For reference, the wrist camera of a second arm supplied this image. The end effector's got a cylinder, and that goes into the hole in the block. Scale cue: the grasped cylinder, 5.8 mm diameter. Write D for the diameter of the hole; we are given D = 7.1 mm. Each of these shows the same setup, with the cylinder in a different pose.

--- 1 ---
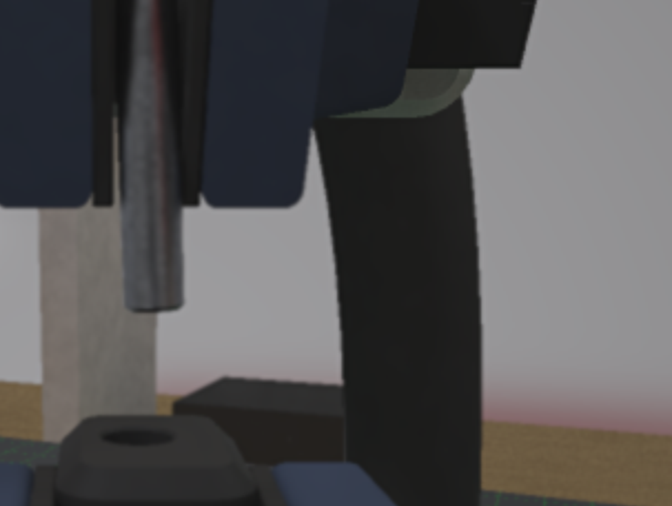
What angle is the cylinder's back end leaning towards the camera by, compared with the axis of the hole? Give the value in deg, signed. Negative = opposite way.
-1.3

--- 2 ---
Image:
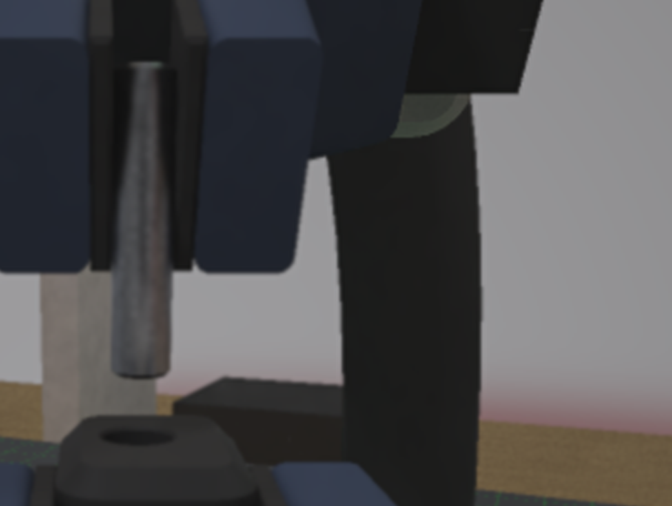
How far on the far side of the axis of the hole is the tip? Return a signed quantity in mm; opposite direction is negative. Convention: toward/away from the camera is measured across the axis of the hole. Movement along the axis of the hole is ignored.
-0.1
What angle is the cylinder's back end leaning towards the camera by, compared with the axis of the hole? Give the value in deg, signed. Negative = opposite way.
0.0

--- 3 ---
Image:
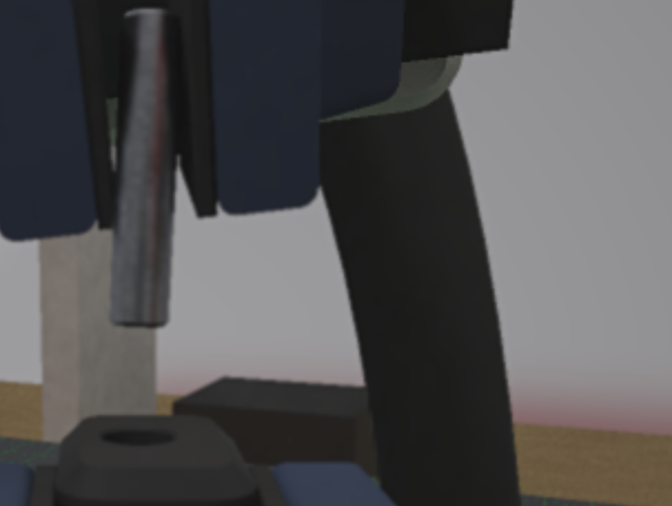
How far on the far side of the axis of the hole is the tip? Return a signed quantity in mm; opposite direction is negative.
0.2
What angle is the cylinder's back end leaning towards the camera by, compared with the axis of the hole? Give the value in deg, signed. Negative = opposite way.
-4.9

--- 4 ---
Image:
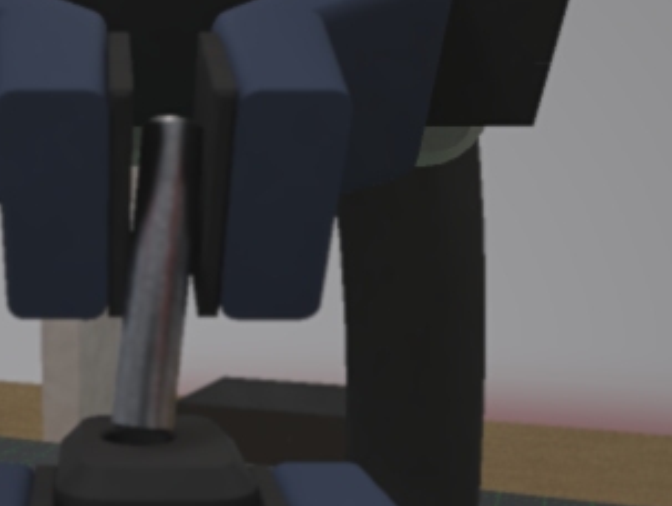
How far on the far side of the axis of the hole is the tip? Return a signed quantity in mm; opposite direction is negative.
-5.1
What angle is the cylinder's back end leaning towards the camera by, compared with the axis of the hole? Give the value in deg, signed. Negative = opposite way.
-10.9
